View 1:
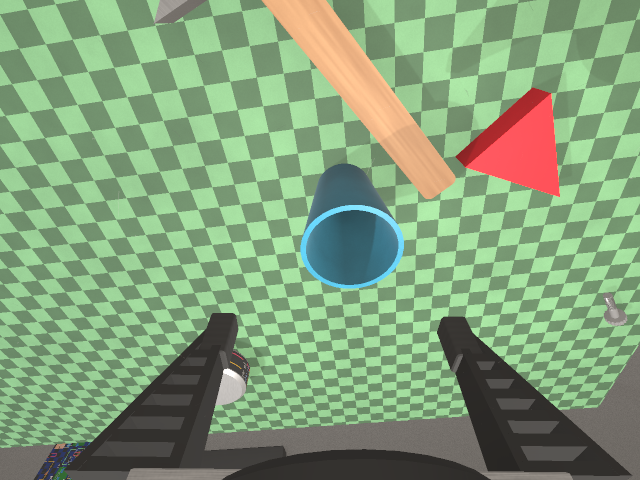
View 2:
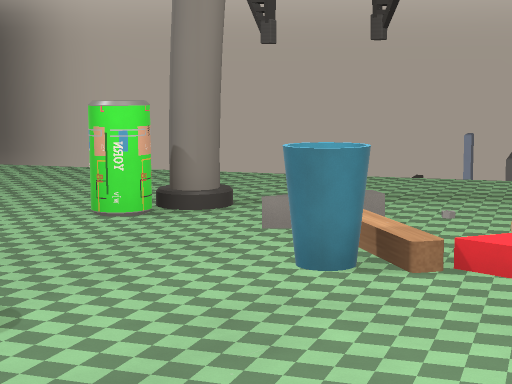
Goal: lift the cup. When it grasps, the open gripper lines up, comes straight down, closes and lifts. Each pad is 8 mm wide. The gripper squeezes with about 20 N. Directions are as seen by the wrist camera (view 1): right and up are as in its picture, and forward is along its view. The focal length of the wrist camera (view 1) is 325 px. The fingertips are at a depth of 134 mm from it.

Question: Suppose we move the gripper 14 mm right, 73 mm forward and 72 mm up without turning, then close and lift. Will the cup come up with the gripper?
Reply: No

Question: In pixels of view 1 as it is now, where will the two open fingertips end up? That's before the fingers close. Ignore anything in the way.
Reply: (288, 179) and (418, 182)

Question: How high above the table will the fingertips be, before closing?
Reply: 69 mm

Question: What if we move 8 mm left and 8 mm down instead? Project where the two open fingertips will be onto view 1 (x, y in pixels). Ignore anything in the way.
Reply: (217, 342) and (418, 345)

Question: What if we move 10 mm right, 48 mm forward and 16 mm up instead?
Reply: (278, 272) and (425, 274)

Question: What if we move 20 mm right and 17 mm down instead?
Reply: (286, 363) and (486, 366)

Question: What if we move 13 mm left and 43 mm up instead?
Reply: (206, 215) and (407, 219)
